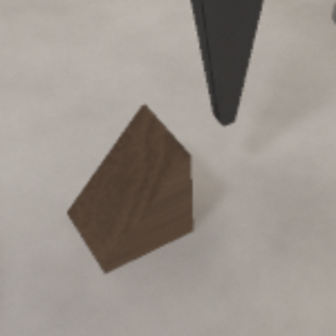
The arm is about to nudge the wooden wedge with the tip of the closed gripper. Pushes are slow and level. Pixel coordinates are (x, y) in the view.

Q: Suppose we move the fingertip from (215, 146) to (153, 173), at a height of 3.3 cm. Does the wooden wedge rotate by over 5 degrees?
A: Yes
